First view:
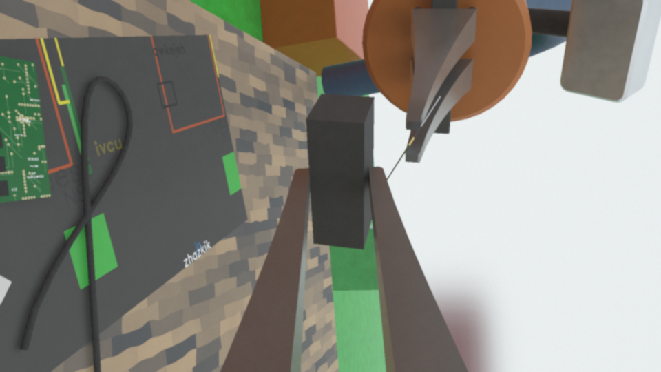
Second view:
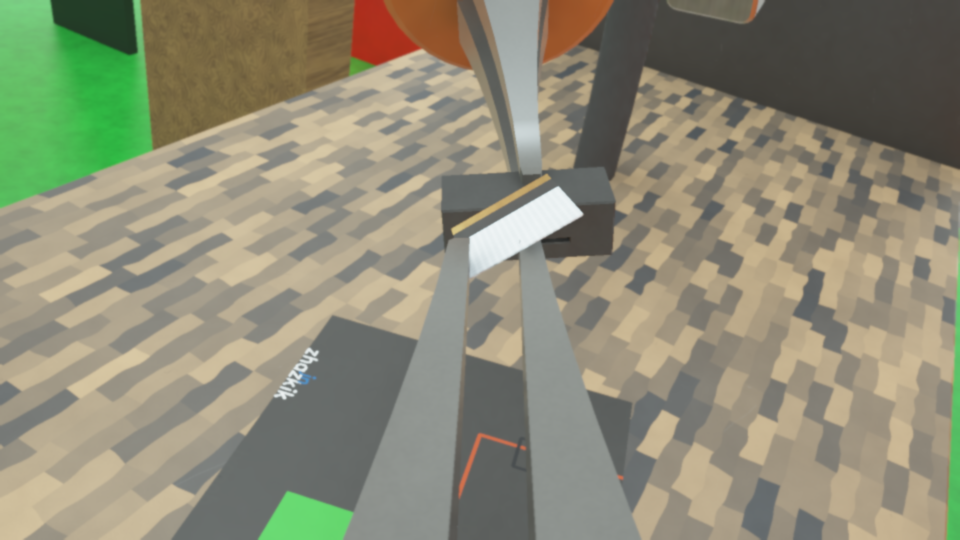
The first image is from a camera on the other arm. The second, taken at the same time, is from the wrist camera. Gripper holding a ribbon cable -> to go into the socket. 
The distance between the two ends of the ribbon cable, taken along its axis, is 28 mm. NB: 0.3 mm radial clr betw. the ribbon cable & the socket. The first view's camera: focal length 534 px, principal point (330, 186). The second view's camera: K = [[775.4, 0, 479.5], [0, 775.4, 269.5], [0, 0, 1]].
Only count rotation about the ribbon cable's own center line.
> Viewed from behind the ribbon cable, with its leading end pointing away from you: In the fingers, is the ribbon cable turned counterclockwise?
Yes

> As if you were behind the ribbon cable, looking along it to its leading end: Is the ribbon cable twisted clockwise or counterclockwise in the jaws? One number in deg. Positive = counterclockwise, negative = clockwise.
+28.7

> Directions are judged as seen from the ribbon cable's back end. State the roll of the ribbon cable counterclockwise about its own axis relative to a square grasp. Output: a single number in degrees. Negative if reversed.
+28.7

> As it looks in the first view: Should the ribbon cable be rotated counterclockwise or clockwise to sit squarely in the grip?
Counterclockwise
